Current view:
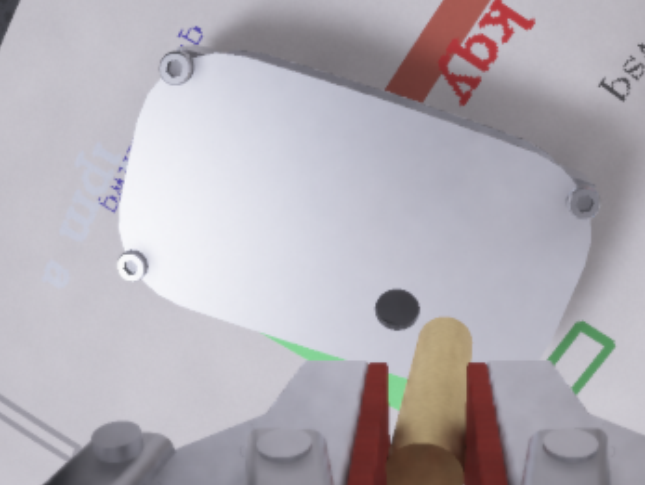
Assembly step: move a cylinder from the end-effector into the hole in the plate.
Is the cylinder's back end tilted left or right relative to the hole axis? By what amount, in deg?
left, 4.8°

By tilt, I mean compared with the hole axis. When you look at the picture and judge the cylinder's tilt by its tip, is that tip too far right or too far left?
The tip is too far right.

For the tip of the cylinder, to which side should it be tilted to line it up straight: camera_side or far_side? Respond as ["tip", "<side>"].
["tip", "camera_side"]

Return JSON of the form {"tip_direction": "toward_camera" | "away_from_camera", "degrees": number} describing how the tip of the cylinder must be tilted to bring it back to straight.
{"tip_direction": "toward_camera", "degrees": 3.8}

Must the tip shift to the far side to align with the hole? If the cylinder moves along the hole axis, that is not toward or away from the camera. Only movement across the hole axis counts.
yes

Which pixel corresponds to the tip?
(445, 342)

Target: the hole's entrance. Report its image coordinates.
(397, 310)

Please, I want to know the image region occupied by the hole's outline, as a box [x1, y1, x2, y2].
[374, 289, 419, 330]

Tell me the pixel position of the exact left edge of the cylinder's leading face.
(418, 340)

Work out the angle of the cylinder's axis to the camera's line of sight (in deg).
22.1°

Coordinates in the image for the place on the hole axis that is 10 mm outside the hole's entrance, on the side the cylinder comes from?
(395, 331)

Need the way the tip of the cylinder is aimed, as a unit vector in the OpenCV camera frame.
[0.08, -0.29, 0.95]

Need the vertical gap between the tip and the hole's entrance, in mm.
28.3 mm

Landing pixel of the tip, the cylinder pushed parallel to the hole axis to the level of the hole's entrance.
(441, 278)
